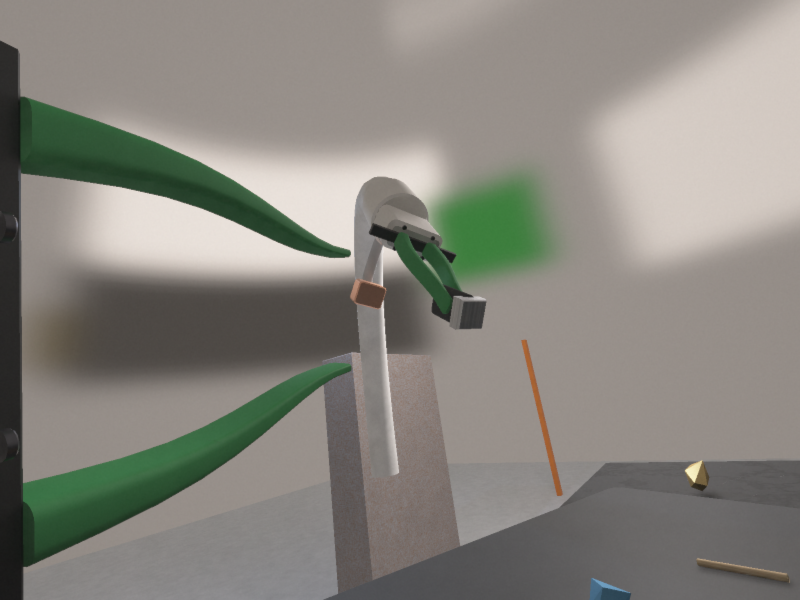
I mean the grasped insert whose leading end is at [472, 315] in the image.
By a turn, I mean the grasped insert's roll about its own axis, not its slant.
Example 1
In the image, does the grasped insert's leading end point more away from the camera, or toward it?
Toward
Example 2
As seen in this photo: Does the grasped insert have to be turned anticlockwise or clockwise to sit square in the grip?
Clockwise
